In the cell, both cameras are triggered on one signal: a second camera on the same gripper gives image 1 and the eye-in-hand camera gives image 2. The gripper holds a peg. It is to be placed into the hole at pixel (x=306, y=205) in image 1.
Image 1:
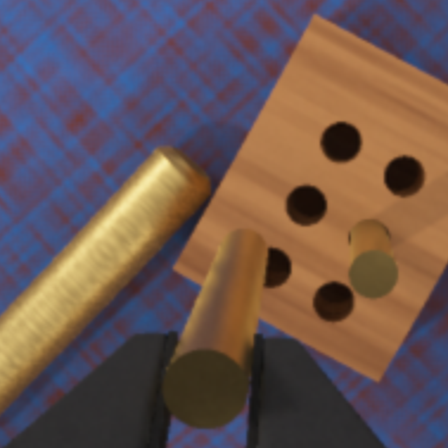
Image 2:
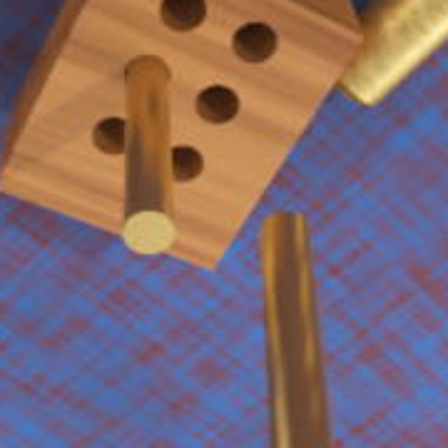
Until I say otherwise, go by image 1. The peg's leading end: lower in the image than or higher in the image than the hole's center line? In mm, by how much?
Lower, 3 mm
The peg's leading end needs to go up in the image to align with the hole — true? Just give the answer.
Yes
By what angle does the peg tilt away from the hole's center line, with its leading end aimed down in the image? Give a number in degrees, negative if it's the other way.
-2.8
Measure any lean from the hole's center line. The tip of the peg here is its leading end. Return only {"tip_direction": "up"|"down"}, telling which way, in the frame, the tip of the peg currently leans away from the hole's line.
{"tip_direction": "up"}
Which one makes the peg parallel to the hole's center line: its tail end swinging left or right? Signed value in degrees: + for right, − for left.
-3.2
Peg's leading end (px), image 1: x=243, y=252
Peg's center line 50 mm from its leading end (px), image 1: x=220, y=333
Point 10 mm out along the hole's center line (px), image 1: x=303, y=209
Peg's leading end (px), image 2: x=285, y=232
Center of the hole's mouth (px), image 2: x=217, y=104
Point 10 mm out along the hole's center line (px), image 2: x=220, y=133
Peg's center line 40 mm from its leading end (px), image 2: x=300, y=424
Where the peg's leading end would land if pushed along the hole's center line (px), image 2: x=258, y=84
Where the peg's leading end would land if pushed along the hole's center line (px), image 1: x=268, y=224
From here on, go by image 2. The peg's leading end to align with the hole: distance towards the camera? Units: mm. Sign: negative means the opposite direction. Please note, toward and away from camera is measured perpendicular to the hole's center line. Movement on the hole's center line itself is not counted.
-3
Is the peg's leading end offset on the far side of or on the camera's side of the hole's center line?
Camera's side
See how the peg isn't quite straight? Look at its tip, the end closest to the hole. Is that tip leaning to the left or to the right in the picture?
Right
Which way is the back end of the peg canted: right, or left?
It's canted left.
